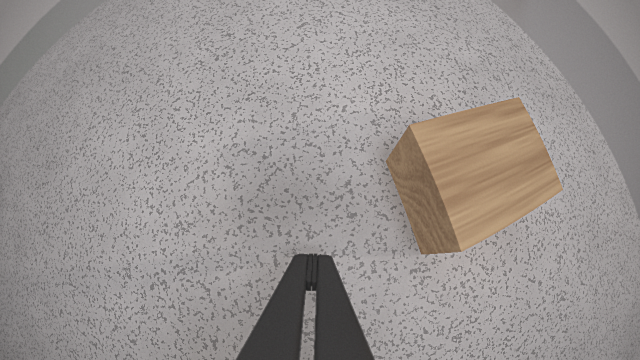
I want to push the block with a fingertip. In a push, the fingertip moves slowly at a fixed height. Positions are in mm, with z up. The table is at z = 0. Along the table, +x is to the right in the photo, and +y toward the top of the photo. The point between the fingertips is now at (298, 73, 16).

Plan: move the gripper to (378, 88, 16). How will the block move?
It slides, and turns counterclockwise by about 25° (seen from above).

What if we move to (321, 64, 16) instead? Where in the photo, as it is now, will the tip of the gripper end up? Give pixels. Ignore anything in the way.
(364, 276)
